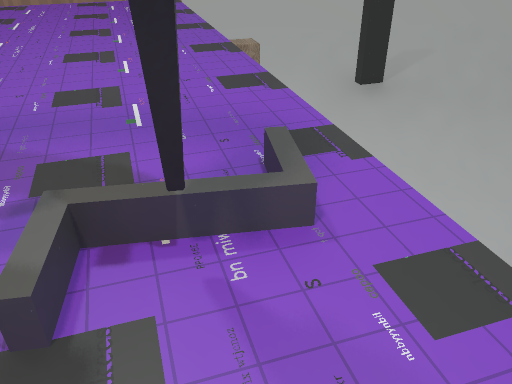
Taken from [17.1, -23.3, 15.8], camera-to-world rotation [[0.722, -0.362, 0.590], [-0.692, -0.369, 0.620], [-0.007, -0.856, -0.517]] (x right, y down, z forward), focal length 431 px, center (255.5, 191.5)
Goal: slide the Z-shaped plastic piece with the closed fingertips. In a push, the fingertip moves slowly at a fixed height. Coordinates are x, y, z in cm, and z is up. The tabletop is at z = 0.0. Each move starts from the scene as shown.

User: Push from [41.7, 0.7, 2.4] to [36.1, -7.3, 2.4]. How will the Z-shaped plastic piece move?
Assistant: It slides, and turns clockwise by about 20° (seen from above).

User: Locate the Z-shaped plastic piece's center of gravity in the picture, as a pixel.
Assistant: [184, 208]

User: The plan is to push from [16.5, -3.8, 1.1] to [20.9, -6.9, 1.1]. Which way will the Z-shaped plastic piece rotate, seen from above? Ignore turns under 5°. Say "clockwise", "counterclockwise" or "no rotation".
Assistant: counterclockwise

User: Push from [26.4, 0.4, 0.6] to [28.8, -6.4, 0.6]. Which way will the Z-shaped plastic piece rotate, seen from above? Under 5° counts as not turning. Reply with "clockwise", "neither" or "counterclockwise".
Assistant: counterclockwise

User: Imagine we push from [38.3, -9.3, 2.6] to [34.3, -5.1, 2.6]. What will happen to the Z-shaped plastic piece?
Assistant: It slides, and turns counterclockwise by about 5° (seen from above).
